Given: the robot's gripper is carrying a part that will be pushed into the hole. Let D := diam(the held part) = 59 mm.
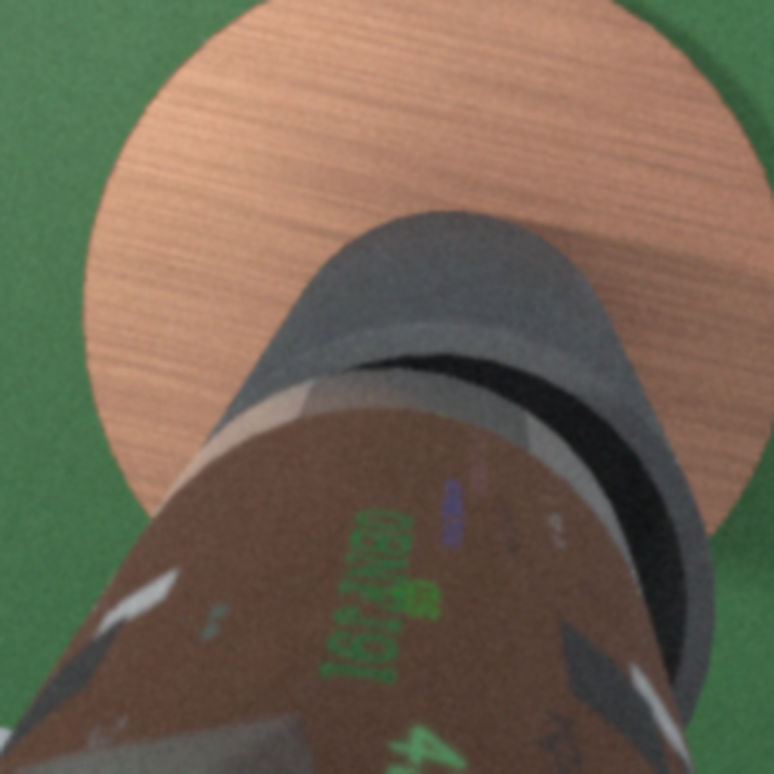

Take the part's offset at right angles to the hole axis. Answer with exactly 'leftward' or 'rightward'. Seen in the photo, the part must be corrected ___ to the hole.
rightward

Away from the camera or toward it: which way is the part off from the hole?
away

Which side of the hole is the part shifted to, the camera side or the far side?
The far side, 0.7 mm.

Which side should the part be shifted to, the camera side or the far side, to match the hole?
The camera side, 0.7 mm.
